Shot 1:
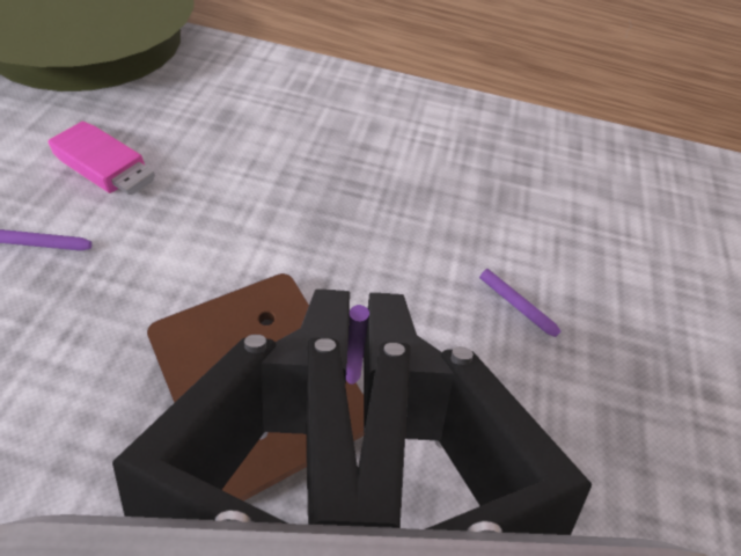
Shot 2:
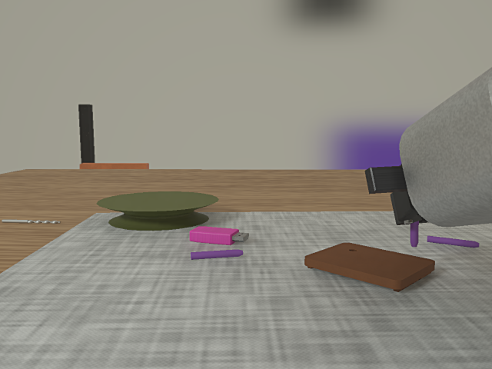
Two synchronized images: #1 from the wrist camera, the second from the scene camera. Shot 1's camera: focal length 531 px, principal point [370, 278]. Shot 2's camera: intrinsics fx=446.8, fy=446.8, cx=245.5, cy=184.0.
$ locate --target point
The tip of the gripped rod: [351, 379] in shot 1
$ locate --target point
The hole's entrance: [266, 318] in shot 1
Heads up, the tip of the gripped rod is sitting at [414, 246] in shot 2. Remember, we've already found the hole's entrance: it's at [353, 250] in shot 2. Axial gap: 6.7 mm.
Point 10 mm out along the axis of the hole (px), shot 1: [264, 301]
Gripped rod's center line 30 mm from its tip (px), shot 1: [357, 325]
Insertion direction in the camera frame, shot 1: [-0.10, 0.59, 0.80]
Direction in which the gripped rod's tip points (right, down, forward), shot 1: [-0.08, 0.62, 0.78]
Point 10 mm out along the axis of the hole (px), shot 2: [353, 235]
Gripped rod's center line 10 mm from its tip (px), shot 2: [414, 231]
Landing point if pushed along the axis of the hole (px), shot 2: [413, 256]
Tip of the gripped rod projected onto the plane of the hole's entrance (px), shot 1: [350, 388]
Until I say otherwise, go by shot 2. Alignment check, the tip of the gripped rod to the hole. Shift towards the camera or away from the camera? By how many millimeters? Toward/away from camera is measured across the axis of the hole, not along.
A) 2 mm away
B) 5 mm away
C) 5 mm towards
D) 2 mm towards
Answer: B
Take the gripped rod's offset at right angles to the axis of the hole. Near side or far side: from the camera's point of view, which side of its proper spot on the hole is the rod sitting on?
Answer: Near side
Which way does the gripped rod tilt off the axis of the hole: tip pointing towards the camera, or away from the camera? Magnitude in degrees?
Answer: Towards, 1 degree
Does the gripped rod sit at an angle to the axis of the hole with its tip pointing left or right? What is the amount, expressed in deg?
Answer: Right, 2 degrees
